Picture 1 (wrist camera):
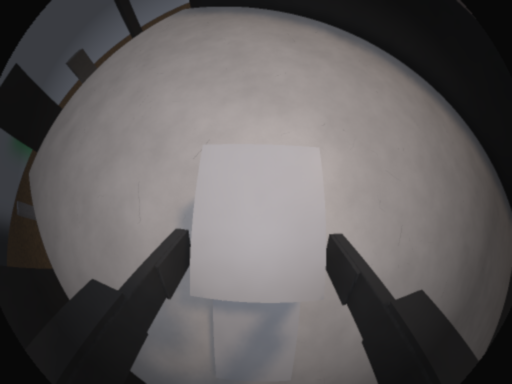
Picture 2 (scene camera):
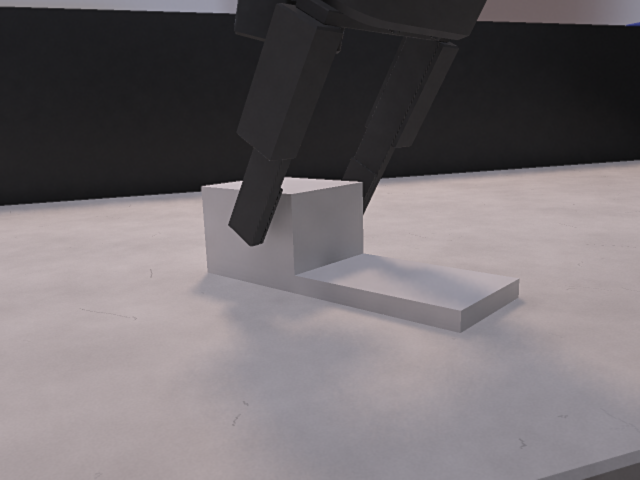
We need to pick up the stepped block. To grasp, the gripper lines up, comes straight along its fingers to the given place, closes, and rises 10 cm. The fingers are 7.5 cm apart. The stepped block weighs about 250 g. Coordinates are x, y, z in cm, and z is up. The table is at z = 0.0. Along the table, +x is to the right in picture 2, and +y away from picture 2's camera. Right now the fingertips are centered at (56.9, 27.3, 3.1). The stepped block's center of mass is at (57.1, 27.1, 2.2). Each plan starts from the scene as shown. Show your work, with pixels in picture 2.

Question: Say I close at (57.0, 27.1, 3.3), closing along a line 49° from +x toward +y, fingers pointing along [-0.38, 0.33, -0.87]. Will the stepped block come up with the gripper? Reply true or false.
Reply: Open fingertips: (252, 229) and (343, 209)
Their height above the table: 3.3 cm
Way in: clear.
The fingers overlap it by 2.6 cm from their tips.
Width at the pads: 5.8 cm
Once gripped, the pads press on it head-on.
Weight: about 250 g
Center of mass: (303, 238)
The pads can hold that.
Answer: true

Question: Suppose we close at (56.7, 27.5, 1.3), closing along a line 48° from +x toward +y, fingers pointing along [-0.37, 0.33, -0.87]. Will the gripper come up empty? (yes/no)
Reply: Open fingertips: (248, 265) and (339, 240)
Their height above the table: 1.3 cm
Way in: clear.
The fingers overlap it by 4.6 cm from their tips.
Width at the pads: 5.8 cm
Once gripped, the pads press on it head-on.
Weight: about 250 g
Center of mass: (303, 238)
The pads can hold that.
Answer: no

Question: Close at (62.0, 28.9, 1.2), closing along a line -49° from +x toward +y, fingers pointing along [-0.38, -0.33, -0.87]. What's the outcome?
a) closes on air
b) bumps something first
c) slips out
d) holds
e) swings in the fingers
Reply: Open fingertips: (343, 236) and (437, 254)
Their height above the table: 1.2 cm
Way in: clear.
Between the pads: nothing. They close 0.8 cm short of it.
Answer: a

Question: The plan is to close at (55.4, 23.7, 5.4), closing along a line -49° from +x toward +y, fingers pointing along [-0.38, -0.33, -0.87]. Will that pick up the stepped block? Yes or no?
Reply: Open fingertips: (226, 185) and (315, 196)
Their height above the table: 5.4 cm
Way in: a finger hits the stepped block at (234, 186).
Answer: No

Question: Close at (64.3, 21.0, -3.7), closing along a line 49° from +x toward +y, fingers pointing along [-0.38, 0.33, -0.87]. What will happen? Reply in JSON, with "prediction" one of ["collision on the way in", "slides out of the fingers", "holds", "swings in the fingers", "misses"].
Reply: Open fingertips: (411, 408) and (488, 353)
Their height above the table: -3.7 cm
Way in: a finger hits the table at (473, 352).
Answer: {"prediction": "collision on the way in"}
